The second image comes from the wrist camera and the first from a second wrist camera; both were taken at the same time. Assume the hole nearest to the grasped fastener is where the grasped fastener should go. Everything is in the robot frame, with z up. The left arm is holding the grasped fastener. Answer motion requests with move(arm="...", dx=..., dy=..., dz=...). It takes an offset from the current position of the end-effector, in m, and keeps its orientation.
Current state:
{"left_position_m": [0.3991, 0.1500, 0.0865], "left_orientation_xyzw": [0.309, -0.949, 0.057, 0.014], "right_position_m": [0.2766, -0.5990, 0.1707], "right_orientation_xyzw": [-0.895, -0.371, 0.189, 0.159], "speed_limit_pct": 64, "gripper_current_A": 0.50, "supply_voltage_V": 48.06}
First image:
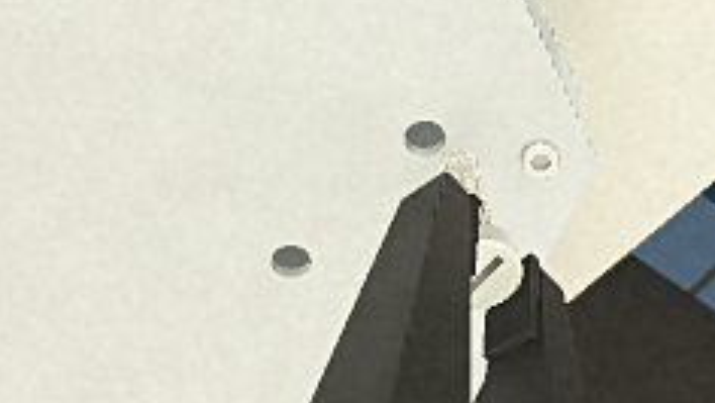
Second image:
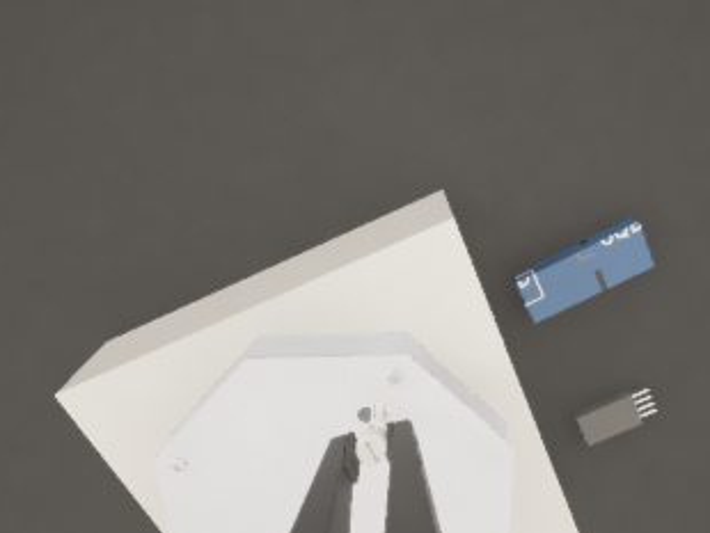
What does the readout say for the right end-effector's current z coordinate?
0.1707 m
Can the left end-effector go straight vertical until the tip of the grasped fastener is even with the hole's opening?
move(arm="left", dx=0.0000, dy=0.0000, dz=-0.0022)
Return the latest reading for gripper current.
0.50 A
